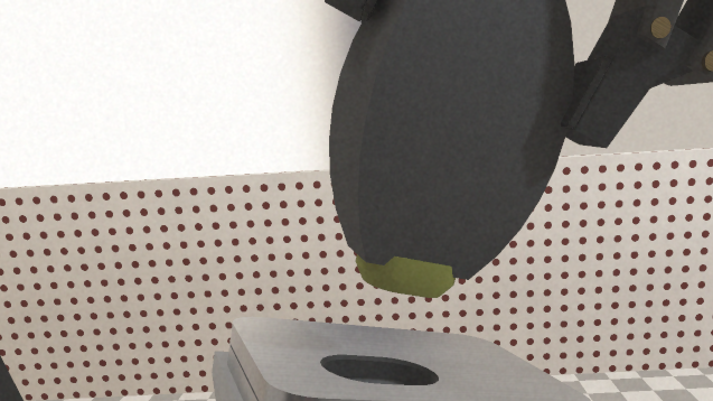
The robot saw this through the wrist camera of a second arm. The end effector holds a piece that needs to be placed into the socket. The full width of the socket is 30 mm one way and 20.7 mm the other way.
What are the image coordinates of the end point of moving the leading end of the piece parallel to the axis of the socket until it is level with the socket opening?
(386, 363)

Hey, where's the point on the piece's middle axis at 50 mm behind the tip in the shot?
(455, 95)

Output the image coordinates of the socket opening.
(380, 369)

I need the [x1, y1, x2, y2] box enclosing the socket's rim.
[324, 355, 434, 384]

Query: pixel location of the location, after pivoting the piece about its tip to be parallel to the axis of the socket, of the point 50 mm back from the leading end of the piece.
(437, 92)

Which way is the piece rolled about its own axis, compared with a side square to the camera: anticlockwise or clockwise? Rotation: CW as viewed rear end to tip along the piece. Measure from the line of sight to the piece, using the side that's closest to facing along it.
Anticlockwise

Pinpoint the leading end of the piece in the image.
(401, 286)

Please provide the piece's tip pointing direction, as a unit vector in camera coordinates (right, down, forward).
[-0.26, 0.93, 0.26]

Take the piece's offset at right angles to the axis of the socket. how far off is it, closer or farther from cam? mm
farther, 6 mm

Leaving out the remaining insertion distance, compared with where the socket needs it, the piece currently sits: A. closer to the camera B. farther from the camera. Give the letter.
B

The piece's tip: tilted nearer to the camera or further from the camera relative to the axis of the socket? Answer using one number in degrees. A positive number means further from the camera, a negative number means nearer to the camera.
4.9

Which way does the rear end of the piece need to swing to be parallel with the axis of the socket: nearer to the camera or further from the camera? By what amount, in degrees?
Further, 4.9 degrees

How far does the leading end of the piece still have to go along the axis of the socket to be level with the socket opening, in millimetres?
22 mm

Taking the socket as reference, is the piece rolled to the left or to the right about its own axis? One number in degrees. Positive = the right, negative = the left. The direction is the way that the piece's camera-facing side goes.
0.6

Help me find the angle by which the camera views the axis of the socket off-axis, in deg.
73.6 degrees

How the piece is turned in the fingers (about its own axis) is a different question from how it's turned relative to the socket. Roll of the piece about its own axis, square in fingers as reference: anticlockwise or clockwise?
Anticlockwise
